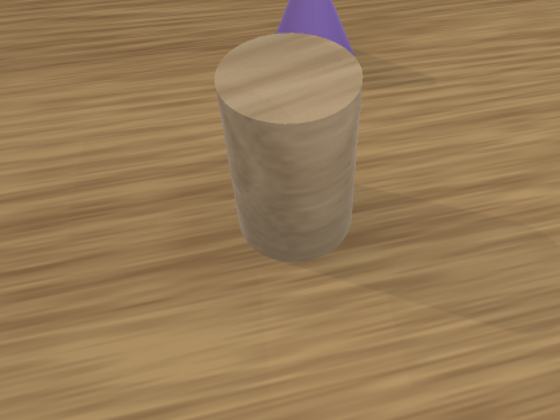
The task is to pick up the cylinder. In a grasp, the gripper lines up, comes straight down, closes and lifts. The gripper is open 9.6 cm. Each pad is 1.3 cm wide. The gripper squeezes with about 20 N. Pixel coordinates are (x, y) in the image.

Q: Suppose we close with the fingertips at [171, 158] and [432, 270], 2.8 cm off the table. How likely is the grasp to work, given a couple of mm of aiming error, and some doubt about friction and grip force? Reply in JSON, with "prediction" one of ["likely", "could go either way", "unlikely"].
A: {"prediction": "could go either way"}
